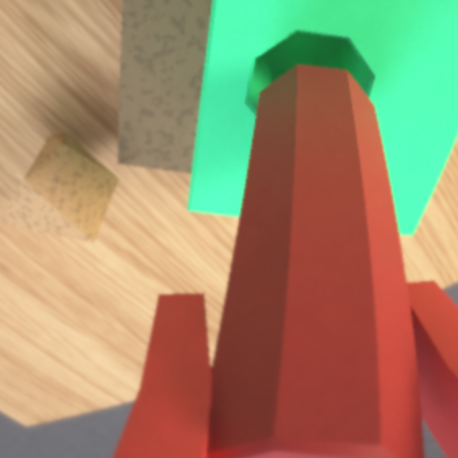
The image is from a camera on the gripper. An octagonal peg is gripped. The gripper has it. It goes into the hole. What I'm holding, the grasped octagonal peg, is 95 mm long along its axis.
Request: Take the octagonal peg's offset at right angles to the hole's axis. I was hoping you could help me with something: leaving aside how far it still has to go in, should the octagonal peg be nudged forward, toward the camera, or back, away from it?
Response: forward

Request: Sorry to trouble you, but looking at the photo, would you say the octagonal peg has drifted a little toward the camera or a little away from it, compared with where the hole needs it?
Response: away

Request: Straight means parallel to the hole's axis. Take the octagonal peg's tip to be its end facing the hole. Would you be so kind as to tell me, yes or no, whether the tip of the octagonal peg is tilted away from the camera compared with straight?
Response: Yes

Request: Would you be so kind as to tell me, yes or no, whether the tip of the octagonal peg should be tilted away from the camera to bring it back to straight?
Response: No

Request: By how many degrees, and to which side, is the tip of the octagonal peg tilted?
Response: 4° to the right

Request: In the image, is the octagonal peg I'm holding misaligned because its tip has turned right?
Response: Yes

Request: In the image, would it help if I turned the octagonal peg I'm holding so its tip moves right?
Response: No
